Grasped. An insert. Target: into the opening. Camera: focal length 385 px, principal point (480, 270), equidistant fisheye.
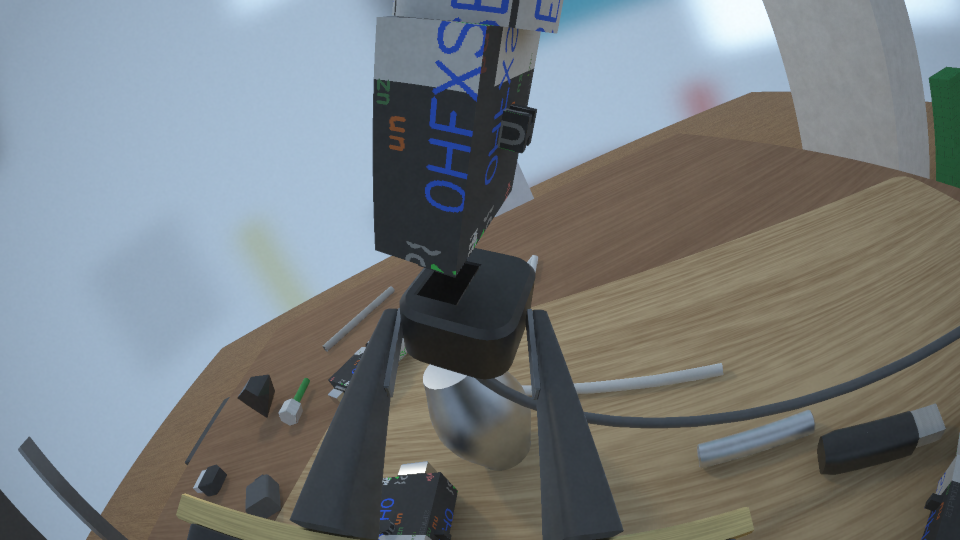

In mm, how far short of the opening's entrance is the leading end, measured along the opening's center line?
7.7 mm
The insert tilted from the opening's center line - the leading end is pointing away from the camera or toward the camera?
away
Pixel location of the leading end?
(449, 254)
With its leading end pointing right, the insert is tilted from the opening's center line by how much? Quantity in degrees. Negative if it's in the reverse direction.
-5
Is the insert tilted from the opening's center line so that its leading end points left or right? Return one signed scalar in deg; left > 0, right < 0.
5
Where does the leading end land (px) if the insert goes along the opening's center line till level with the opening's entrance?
(449, 278)
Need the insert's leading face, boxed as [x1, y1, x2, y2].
[418, 233, 477, 277]
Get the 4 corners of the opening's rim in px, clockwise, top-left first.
(443, 256), (479, 264), (455, 303), (416, 293)
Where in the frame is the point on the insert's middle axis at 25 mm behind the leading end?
(459, 160)
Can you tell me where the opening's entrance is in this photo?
(449, 278)
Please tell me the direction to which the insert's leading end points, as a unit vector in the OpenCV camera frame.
[-0.13, 0.77, 0.62]
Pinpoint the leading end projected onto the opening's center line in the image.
(448, 253)
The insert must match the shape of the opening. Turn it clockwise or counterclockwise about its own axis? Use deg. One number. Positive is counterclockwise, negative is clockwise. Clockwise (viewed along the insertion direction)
0
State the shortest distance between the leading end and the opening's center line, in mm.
0.2
